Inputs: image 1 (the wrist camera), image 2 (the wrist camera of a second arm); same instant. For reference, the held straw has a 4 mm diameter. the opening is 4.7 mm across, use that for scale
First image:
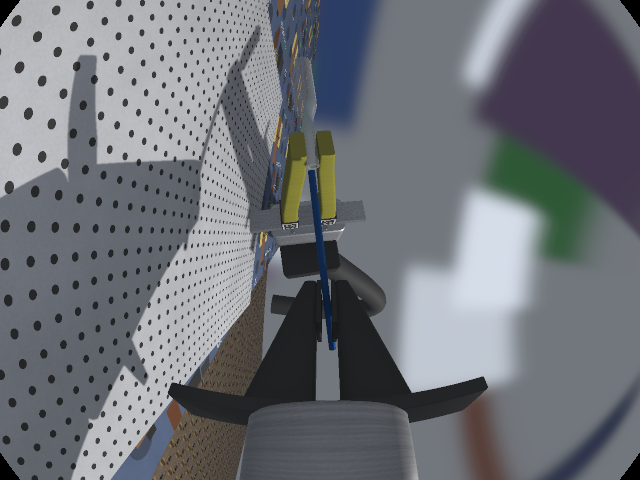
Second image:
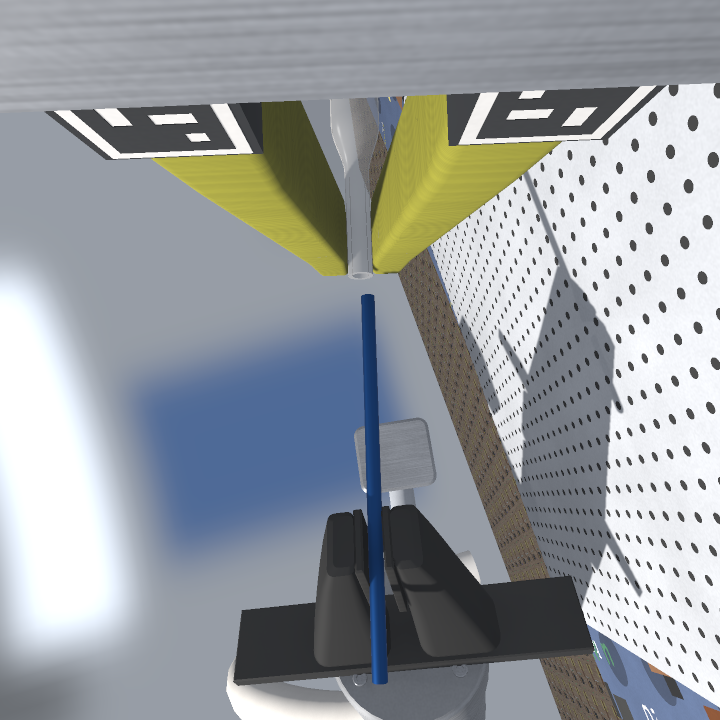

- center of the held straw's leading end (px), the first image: x=311, y=170
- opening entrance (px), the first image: x=313, y=166
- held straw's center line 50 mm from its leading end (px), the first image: x=322, y=261
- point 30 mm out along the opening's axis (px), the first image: x=319, y=216
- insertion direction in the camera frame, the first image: [-0.12, -0.99, 0.09]
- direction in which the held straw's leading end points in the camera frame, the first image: [-0.12, -0.99, 0.00]
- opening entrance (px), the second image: x=360, y=275
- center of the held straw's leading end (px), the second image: x=367, y=296
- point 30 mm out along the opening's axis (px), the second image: x=364, y=379
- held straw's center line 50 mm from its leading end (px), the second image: x=373, y=468
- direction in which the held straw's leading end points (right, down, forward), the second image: [-0.03, -0.97, 0.24]
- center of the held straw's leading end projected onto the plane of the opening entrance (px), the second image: x=367, y=281
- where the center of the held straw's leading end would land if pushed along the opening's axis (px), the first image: x=310, y=163

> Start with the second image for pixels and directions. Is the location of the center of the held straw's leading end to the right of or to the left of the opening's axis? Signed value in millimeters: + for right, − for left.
2

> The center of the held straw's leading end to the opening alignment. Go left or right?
left

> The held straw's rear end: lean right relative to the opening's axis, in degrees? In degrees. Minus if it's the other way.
0

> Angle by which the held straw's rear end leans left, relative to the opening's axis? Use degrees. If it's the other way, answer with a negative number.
0

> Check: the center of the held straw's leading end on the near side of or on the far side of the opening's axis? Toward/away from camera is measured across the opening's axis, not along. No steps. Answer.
far side

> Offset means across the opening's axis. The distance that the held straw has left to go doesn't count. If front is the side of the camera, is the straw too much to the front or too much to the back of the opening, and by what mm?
Too much to the back, 5 mm.

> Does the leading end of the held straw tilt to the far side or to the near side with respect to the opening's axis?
far side

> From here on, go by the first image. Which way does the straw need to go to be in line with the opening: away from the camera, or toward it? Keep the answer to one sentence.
It needs to go away from the camera.
